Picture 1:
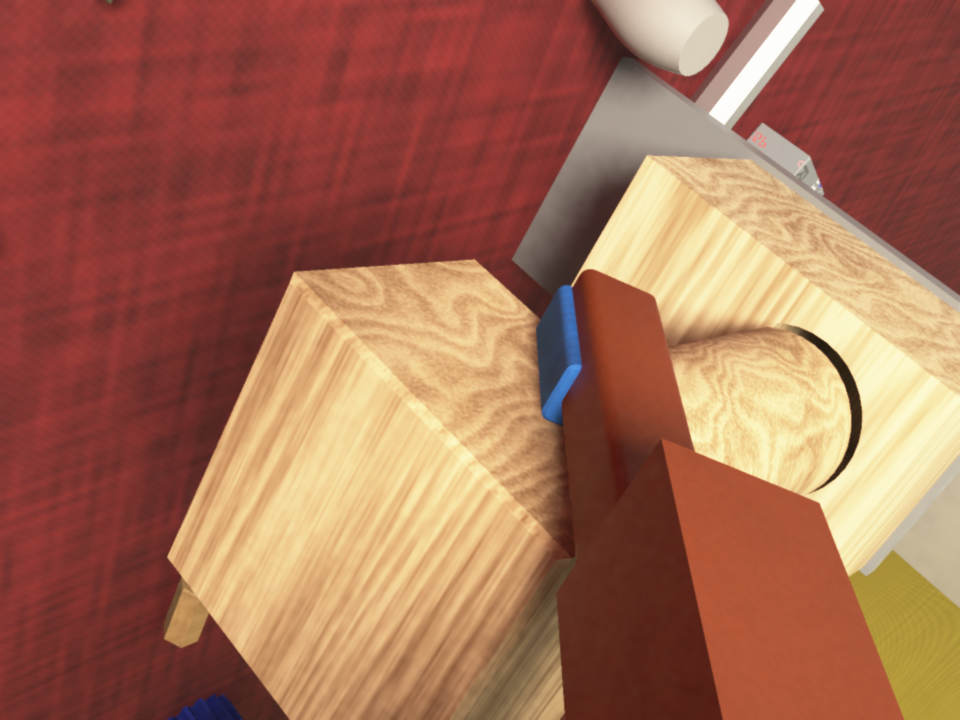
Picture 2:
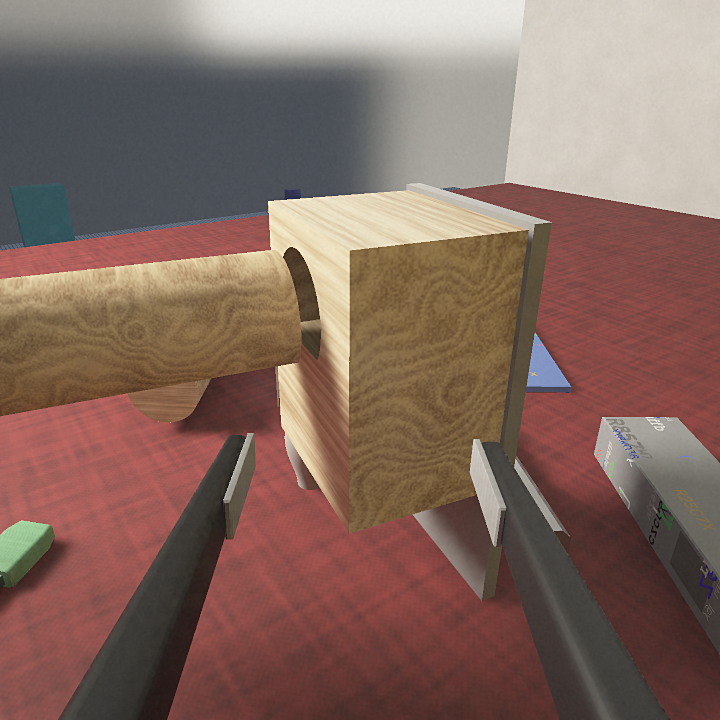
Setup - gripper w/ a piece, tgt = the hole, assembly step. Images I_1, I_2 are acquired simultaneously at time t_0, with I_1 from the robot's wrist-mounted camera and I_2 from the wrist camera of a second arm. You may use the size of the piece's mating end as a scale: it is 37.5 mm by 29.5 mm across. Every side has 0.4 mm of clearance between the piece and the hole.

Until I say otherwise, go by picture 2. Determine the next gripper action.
It's lined up and straight, so guide it straight in.
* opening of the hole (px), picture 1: (776, 410)
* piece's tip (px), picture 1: (765, 414)
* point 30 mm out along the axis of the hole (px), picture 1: (709, 432)
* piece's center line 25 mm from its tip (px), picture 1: (709, 432)
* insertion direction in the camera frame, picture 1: [0.63, -0.11, 0.77]
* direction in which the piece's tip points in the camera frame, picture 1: [0.63, -0.11, 0.77]
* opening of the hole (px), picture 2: (298, 309)
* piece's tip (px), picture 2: (281, 311)
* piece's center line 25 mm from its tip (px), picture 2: (199, 323)
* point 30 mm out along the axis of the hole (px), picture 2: (201, 323)
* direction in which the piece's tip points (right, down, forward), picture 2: [0.92, -0.17, 0.36]
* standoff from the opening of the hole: 6 mm
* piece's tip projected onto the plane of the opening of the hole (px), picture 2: (298, 308)
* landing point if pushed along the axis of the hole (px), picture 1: (776, 410)
